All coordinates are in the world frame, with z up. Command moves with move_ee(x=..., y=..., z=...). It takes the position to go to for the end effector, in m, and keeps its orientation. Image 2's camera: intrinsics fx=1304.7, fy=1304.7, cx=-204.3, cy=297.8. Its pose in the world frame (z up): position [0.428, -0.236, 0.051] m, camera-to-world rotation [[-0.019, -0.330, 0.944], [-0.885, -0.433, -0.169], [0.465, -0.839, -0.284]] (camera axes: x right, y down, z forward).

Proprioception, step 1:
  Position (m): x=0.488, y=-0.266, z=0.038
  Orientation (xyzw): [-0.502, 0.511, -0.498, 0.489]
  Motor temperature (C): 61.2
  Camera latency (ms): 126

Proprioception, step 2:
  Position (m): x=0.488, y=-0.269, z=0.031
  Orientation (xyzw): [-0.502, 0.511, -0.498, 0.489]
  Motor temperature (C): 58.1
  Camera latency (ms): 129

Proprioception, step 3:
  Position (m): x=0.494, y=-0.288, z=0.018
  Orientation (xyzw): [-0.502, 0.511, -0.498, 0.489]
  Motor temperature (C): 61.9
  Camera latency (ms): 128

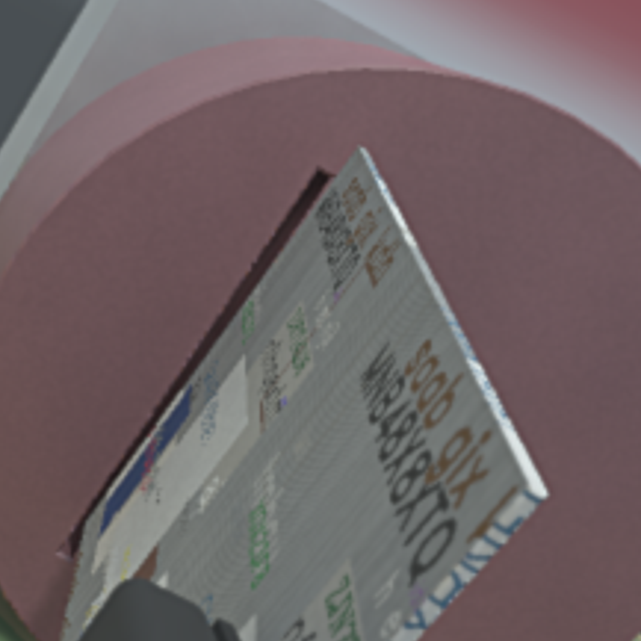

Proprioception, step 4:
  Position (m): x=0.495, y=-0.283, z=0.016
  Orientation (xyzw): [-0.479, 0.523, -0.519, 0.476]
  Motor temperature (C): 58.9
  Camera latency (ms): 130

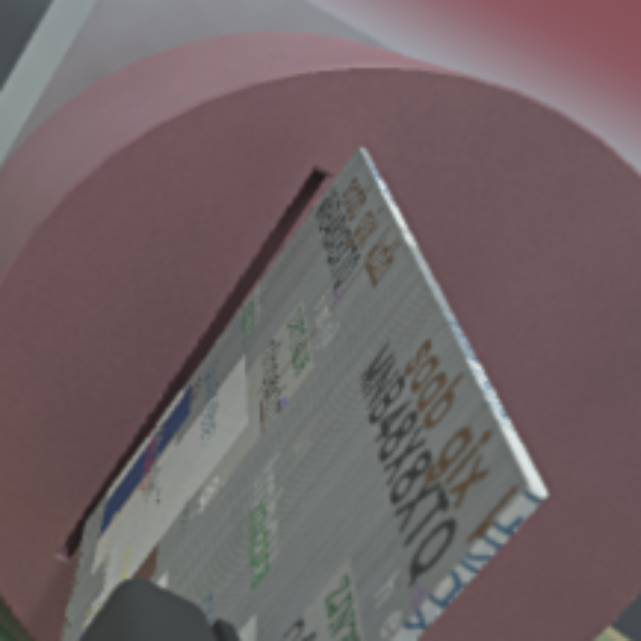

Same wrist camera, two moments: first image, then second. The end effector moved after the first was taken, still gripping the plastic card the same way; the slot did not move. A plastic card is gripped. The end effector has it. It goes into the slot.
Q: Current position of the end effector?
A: x=0.495, y=-0.283, z=0.016
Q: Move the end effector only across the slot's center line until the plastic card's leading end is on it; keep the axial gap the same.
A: move_ee(x=0.495, y=-0.283, z=0.011)
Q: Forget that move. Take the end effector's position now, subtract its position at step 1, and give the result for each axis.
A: x=0.007, y=-0.017, z=-0.022
